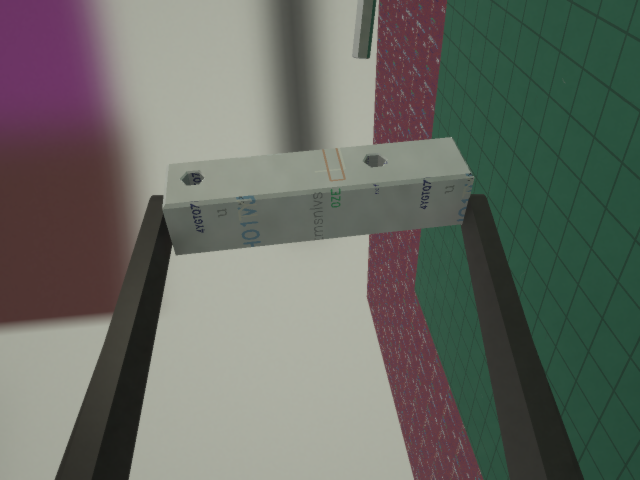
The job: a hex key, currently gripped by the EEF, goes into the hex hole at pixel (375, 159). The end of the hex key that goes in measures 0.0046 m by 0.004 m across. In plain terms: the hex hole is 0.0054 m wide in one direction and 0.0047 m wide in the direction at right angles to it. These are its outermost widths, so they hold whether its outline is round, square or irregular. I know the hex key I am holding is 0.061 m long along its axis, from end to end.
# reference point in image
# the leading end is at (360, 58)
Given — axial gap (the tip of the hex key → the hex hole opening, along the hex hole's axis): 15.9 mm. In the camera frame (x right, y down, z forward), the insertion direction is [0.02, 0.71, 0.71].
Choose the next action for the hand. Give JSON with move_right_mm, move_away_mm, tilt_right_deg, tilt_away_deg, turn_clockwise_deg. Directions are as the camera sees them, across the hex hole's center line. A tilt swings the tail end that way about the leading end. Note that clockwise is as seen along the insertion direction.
{"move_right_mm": 4.9, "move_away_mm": -20.6, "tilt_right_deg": -3, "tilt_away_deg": -21, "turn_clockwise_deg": -4}
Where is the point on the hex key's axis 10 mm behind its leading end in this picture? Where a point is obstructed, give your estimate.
(365, 15)
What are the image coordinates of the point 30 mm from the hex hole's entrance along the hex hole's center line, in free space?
(383, 42)
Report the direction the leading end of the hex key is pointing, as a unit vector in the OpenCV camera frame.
[-0.08, 0.91, 0.41]
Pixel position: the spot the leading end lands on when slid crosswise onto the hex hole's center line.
(379, 102)
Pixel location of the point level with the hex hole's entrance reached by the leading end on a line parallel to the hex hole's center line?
(358, 112)
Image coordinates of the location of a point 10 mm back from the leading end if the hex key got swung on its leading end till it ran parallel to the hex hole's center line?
(362, 18)
